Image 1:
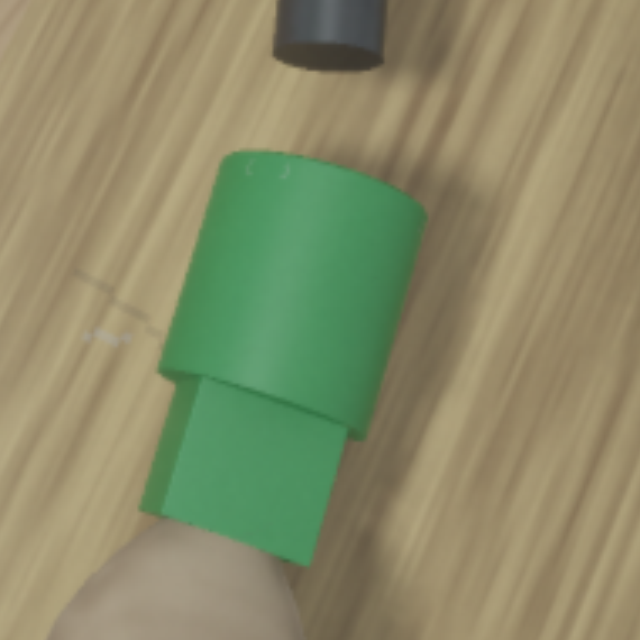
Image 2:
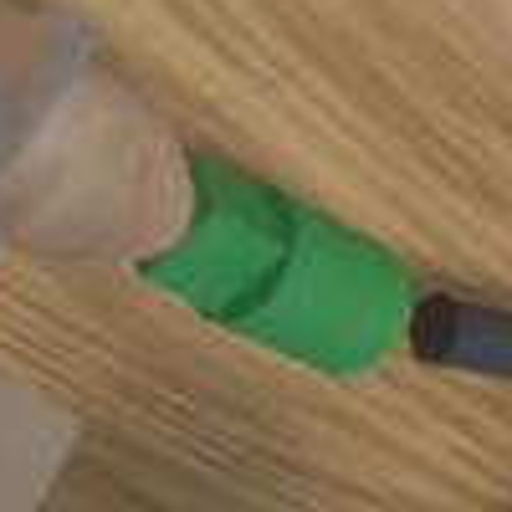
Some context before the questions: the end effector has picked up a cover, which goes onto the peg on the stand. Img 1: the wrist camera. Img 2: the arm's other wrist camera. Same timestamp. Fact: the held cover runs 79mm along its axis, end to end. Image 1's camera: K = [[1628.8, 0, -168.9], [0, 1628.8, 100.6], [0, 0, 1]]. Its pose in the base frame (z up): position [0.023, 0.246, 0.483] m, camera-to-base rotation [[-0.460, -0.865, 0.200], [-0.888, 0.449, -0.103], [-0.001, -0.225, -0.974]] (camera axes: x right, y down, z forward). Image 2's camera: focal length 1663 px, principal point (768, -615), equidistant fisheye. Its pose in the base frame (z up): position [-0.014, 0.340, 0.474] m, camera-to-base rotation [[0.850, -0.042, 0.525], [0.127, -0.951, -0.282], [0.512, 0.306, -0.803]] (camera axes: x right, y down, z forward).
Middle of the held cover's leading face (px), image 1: (323, 187)
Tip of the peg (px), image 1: (327, 57)
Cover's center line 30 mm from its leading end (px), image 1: (209, 576)
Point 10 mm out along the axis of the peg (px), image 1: (315, 185)
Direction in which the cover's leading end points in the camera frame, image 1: [0.33, -0.92, 0.20]
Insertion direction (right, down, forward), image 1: [0.15, -0.96, 0.22]
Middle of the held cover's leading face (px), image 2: (353, 308)
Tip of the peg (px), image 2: (433, 328)
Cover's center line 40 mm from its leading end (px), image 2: (62, 156)
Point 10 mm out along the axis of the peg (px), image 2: (360, 310)
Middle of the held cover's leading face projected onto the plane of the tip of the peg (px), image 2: (423, 325)
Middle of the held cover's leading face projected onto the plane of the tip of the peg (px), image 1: (334, 63)
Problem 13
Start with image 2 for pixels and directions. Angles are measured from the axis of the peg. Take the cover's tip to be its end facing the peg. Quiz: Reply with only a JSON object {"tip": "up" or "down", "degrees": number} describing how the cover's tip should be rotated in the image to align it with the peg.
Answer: {"tip": "up", "degrees": 9}
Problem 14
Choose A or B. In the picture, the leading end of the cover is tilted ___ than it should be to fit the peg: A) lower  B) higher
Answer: A
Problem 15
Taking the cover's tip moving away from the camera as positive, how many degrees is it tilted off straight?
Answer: 6°
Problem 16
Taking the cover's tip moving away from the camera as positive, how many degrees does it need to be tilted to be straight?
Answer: -6°
